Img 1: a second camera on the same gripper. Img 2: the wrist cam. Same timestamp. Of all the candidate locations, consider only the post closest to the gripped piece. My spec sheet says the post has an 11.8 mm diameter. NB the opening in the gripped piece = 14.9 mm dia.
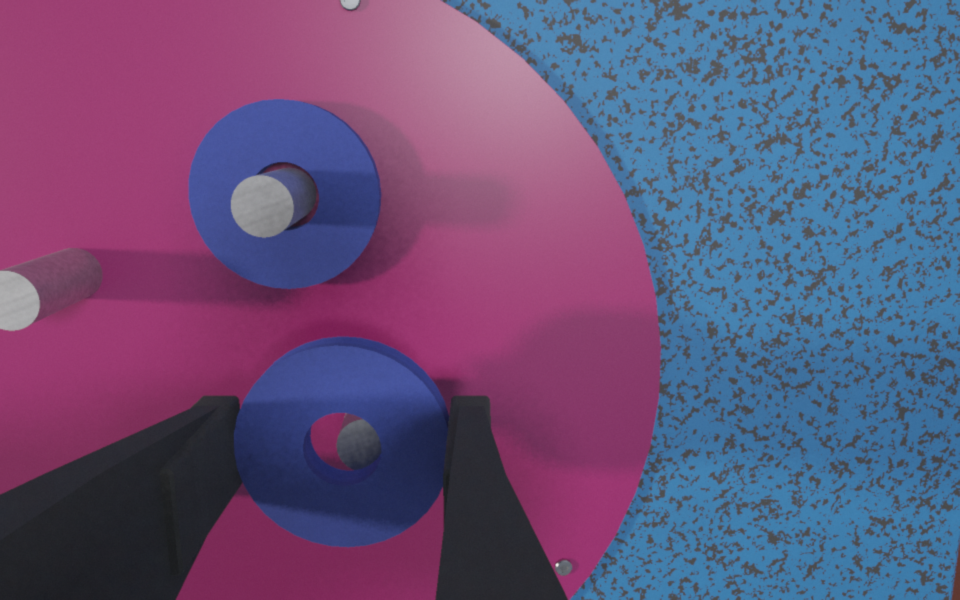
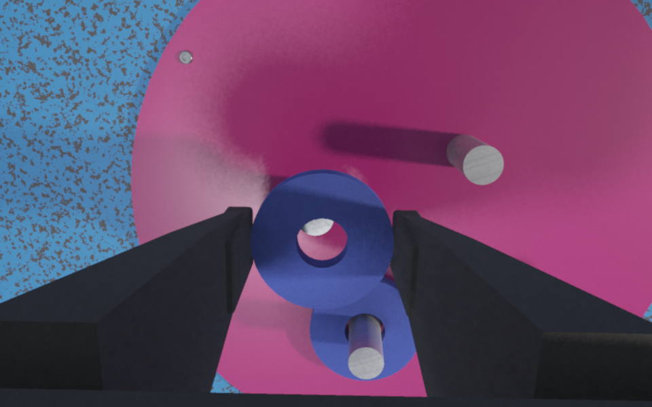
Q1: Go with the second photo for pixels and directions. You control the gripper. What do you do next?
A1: Tilt the gripped piece's rear end 3 degrees to the left, pivoting on its leading end. Move the gripped piece 4 mm to the left and 4 mm toward the viewer. Then slide it straight on.
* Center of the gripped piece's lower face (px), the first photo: (348, 435)
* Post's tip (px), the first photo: (365, 446)
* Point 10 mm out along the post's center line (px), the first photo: (360, 467)
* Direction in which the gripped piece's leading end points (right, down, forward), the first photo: [0.00, -0.23, 0.97]
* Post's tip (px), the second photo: (314, 217)
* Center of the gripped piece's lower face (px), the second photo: (322, 236)
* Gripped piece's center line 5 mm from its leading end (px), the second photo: (322, 241)
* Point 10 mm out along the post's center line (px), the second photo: (312, 226)
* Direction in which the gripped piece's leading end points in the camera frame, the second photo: [0.00, -0.25, 0.97]
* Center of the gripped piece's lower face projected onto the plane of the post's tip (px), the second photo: (323, 231)
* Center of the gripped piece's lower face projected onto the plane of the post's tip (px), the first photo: (351, 425)
